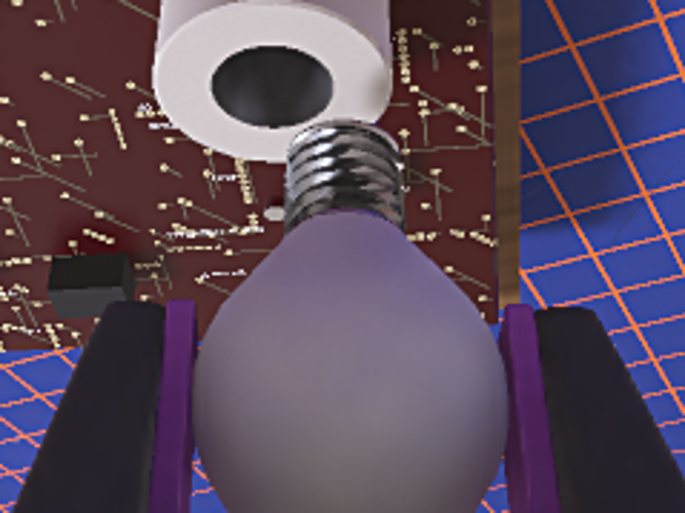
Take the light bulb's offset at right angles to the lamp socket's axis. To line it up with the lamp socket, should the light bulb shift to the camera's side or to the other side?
the camera's side
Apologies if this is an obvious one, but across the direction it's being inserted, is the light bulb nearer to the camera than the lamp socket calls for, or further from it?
further
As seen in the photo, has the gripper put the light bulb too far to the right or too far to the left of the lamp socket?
It has put it too far to the right.
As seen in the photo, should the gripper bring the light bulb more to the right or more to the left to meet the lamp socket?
It should bring it more to the left.
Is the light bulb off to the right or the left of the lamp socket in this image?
The right
